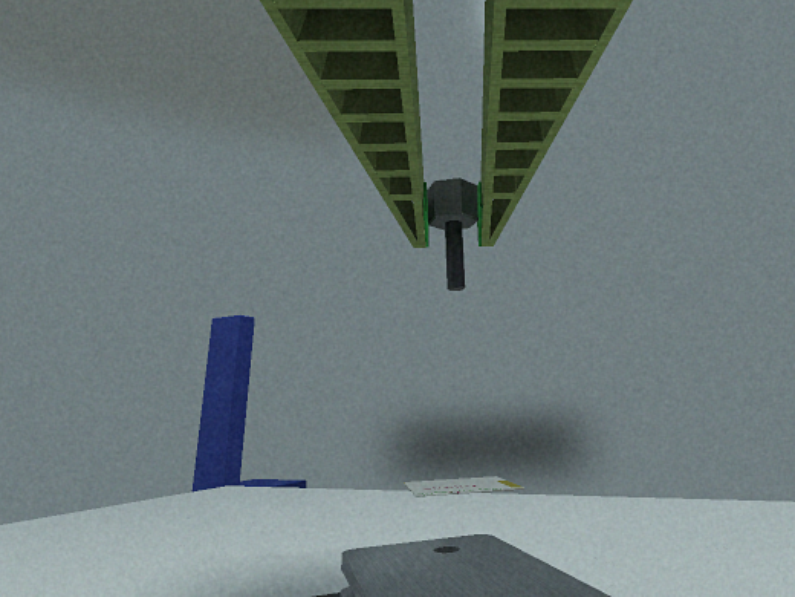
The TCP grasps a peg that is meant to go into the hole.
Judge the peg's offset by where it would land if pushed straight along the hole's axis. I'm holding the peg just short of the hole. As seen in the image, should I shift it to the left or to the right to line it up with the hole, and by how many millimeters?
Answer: To the left, 3.8 mm
